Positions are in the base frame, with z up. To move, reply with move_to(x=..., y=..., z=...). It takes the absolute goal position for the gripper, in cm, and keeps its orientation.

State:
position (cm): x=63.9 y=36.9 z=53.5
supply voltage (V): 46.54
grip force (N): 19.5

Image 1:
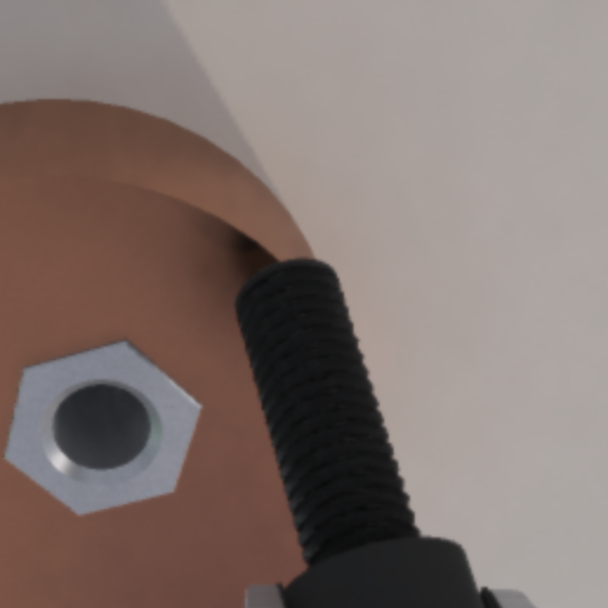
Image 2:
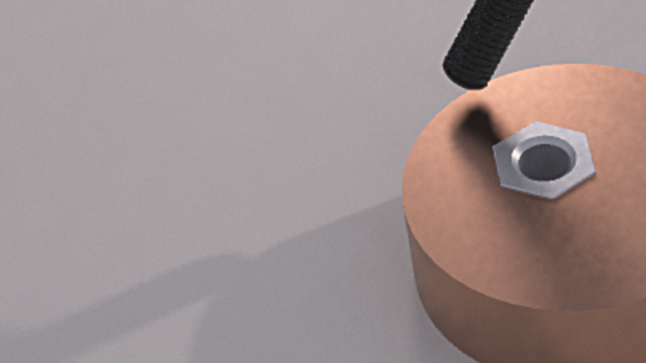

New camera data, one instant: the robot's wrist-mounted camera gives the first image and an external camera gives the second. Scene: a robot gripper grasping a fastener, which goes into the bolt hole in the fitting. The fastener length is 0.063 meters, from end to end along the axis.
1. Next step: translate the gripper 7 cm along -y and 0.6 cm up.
move_to(x=63.9, y=29.9, z=54.1)
